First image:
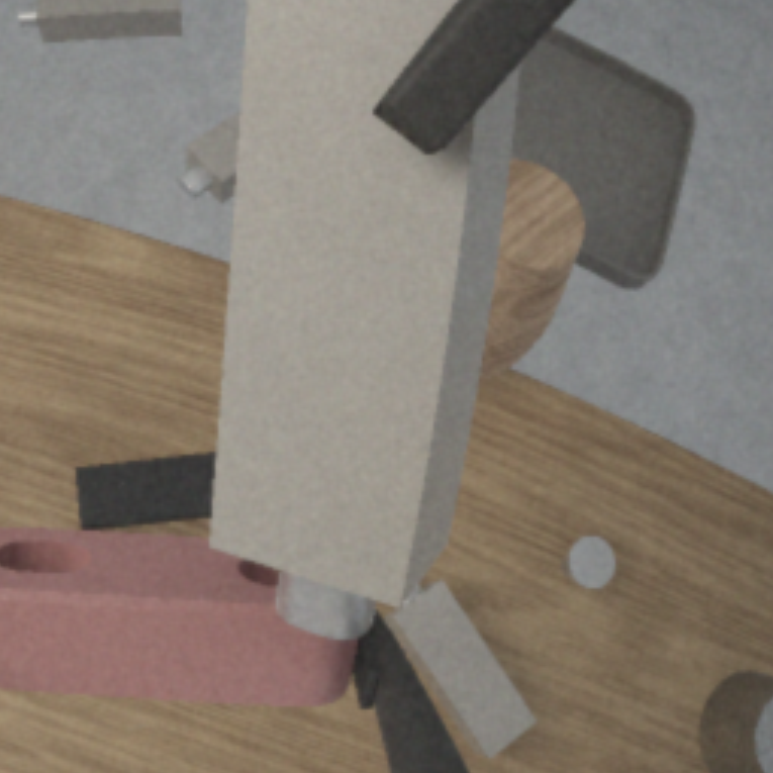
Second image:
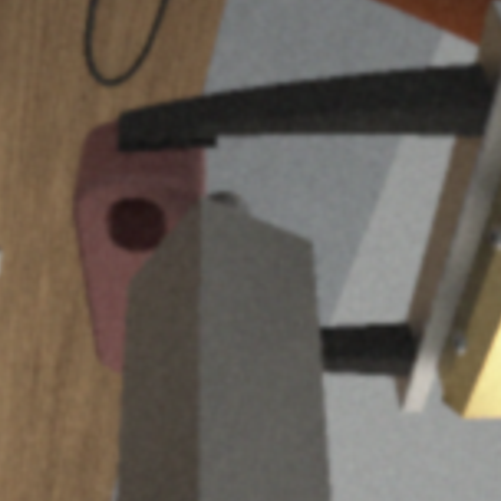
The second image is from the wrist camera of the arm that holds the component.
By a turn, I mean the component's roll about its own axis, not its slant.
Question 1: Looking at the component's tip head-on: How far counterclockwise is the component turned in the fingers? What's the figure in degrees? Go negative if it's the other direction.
31
